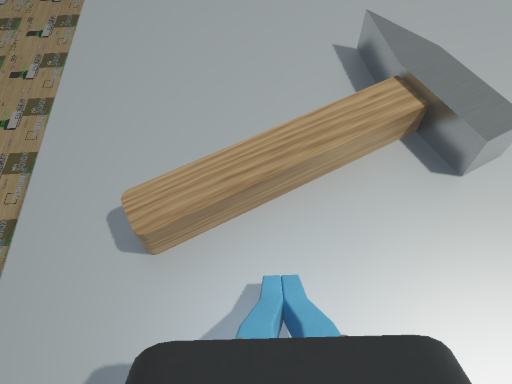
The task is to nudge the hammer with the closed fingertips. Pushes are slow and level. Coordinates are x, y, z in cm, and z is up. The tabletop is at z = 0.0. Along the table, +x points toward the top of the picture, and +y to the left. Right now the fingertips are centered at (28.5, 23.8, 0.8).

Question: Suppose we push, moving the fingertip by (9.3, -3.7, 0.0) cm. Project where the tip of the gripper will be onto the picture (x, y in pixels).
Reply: (337, 135)

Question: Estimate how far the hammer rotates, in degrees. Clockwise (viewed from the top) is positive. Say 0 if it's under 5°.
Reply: 16
